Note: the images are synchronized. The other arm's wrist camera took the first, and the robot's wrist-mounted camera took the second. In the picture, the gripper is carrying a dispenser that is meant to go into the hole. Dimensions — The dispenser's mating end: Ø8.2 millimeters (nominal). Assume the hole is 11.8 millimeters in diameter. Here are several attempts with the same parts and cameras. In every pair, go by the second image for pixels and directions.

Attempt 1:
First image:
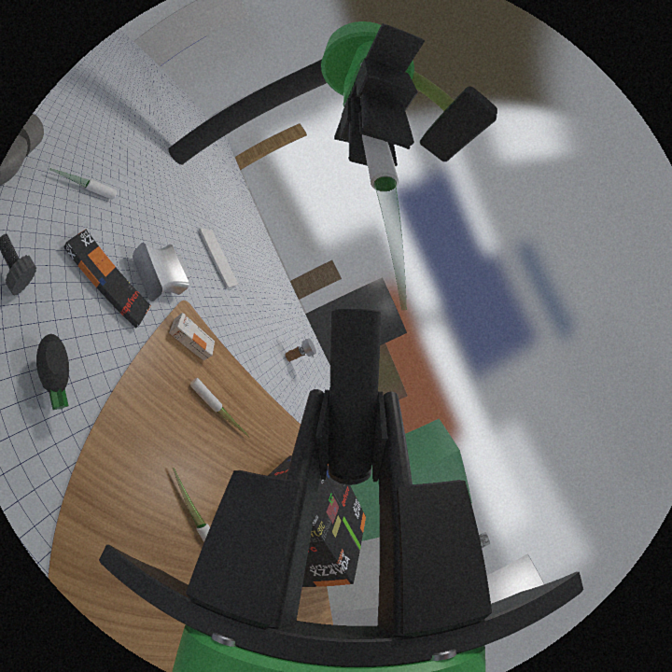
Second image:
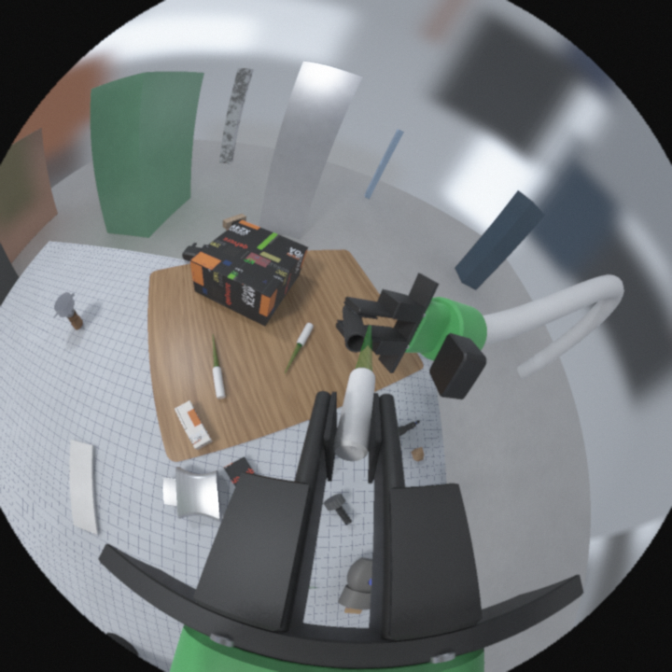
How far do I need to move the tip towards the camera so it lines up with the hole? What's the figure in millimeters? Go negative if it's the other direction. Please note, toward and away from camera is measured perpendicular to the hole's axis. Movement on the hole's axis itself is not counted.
-9.7
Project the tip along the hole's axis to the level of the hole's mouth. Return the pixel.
[369, 325]
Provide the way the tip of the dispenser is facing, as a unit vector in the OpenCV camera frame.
[0.19, -0.47, 0.86]

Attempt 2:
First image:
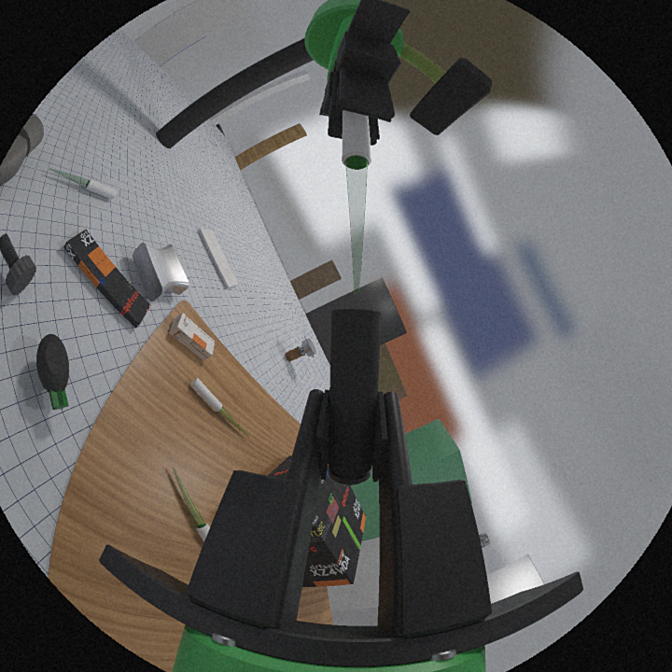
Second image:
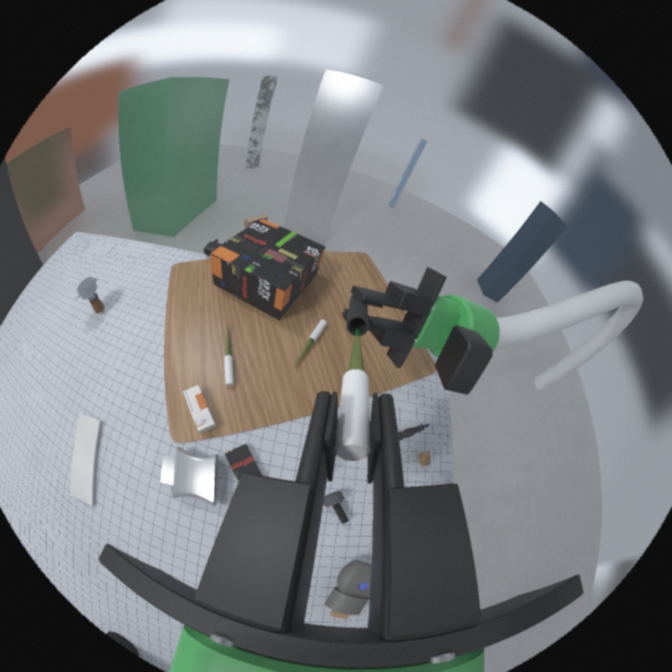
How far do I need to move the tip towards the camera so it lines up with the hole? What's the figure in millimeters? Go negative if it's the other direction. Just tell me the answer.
0.0
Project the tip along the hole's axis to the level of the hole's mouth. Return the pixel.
[357, 326]
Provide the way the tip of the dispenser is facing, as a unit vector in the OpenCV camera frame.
[0.10, -0.44, 0.89]

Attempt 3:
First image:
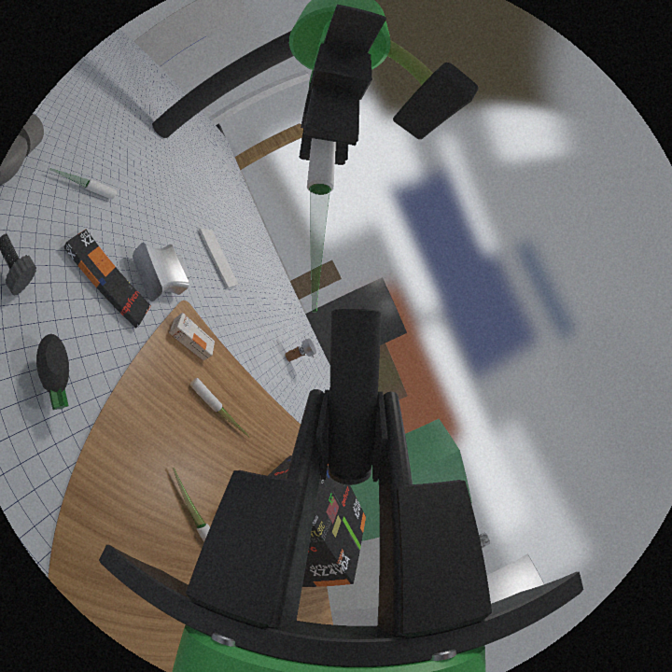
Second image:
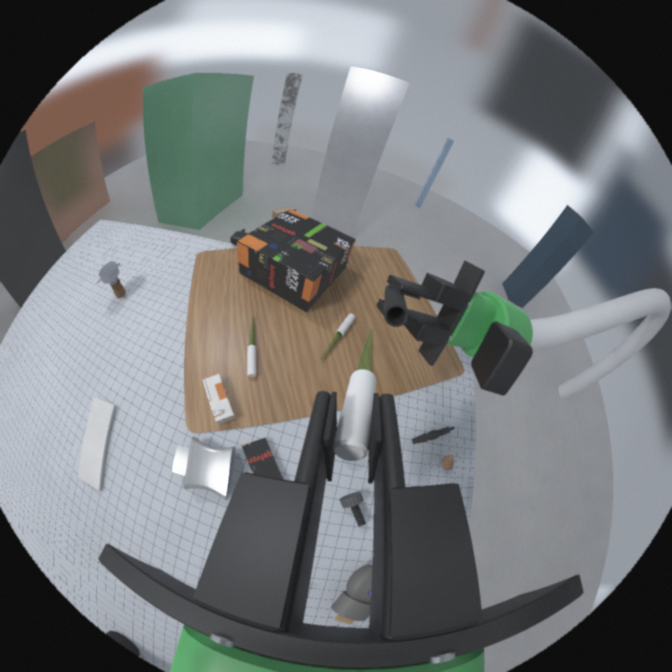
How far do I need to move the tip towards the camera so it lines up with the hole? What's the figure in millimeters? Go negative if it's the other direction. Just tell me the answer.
9.9
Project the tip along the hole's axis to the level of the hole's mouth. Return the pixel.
[371, 330]
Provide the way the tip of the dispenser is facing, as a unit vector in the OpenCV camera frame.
[0.20, -0.44, 0.88]

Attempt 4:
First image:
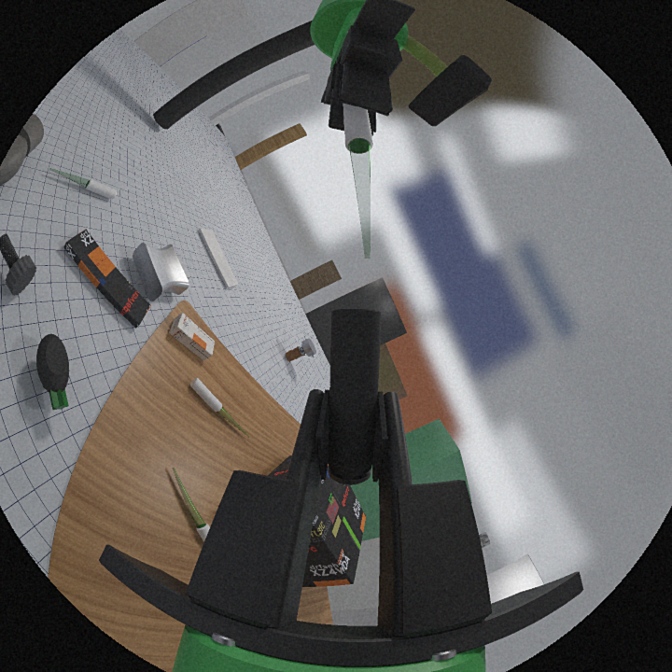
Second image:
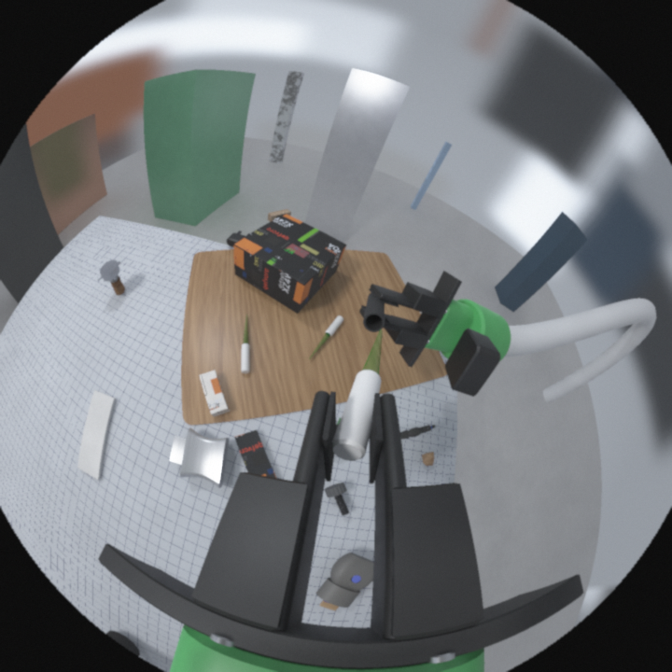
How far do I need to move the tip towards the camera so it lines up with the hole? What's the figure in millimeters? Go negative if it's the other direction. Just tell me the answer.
-1.3
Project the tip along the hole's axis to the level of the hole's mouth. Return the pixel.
[381, 321]
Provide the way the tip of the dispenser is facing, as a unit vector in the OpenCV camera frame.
[0.27, -0.43, 0.86]
